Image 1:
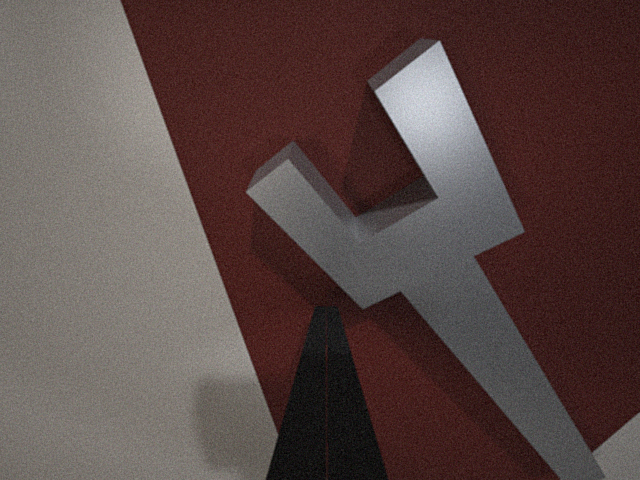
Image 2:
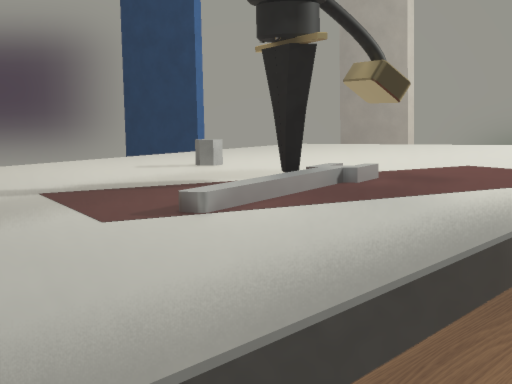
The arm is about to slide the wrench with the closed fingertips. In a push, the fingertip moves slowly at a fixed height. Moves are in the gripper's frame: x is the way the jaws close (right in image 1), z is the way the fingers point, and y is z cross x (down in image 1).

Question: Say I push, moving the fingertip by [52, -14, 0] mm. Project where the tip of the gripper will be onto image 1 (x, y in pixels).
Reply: [483, 289]

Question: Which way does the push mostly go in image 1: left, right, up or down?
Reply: right

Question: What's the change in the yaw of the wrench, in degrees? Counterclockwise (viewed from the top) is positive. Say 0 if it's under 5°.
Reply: -11

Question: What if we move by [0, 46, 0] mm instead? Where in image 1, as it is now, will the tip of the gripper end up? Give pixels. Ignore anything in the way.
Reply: [326, 384]

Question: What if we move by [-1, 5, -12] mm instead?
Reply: [322, 352]

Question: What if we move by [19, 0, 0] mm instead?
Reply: [377, 316]
